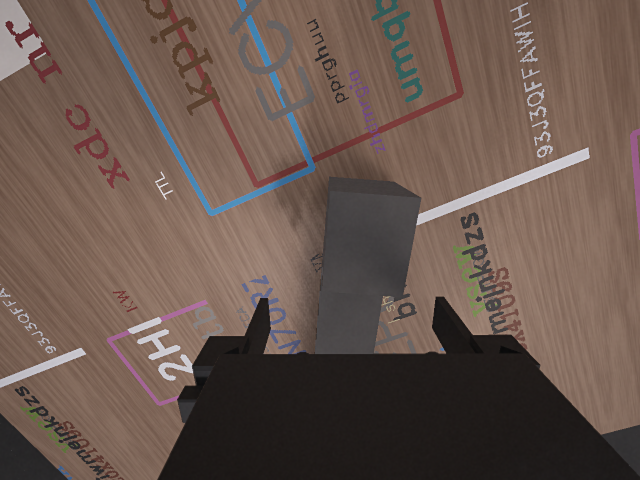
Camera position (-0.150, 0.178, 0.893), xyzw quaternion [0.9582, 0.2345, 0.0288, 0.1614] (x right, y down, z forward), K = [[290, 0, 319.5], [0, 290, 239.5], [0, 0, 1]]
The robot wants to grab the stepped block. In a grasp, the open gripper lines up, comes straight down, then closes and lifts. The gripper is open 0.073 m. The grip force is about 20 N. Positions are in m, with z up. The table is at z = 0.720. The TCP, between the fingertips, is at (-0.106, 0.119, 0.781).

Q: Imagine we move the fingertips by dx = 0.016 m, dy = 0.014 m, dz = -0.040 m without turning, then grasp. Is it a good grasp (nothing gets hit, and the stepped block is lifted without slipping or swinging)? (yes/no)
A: yes

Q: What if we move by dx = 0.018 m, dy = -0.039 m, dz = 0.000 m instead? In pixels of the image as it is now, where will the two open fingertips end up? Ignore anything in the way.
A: (270, 387) and (417, 387)

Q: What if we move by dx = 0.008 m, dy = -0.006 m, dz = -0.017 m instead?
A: (285, 310) and (428, 309)

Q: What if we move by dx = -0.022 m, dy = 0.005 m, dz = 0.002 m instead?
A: (226, 285) and (397, 283)

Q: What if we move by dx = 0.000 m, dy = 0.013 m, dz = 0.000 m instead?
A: (282, 290) and (450, 289)
